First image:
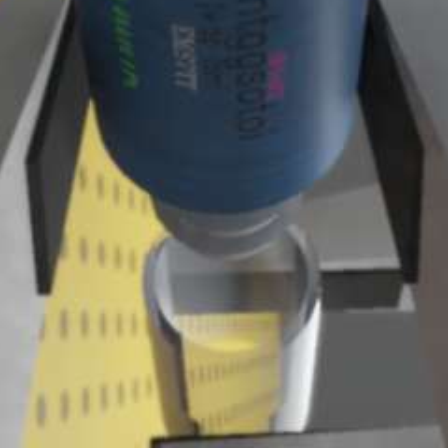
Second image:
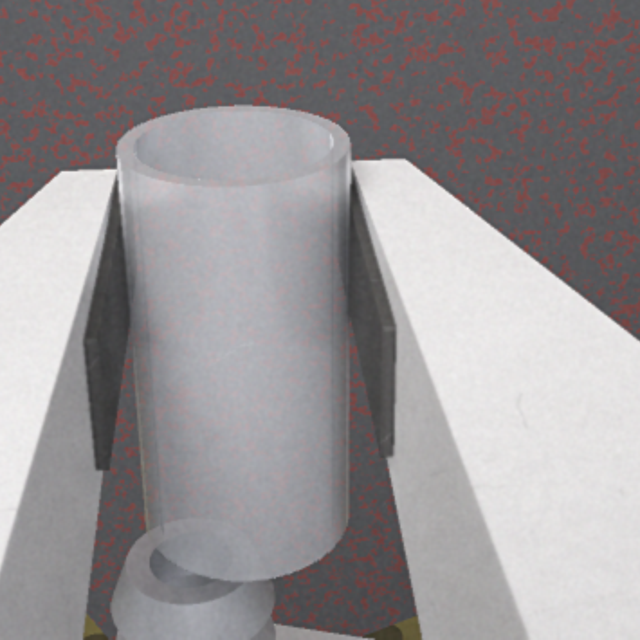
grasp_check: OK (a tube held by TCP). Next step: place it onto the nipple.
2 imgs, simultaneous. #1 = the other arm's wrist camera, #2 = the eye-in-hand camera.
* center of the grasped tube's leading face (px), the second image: [247, 514]
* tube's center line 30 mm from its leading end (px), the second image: [236, 209]
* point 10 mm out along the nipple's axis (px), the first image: [227, 250]
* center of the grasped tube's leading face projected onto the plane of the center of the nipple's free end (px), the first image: [231, 254]

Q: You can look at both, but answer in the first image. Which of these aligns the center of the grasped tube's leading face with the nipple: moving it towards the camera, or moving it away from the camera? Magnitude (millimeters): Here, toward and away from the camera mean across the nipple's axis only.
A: away, 5.4 mm

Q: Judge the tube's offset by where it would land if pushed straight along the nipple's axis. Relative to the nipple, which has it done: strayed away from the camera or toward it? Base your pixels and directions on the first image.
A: toward
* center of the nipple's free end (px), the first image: [226, 206]
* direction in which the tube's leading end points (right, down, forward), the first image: [0.02, -0.61, -0.79]

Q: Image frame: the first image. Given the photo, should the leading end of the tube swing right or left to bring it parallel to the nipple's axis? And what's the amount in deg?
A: 0.0°
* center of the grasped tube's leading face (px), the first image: [231, 276]
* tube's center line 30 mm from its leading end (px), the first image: [233, 383]

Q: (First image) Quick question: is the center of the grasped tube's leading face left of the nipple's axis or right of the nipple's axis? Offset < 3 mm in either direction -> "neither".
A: neither

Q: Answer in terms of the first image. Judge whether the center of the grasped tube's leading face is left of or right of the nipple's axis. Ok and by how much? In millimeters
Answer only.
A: right, 0.3 mm
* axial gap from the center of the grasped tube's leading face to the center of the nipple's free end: 5.0 mm
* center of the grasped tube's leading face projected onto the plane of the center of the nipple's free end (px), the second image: [249, 558]
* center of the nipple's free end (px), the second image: [190, 559]
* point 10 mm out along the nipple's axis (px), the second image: [185, 469]
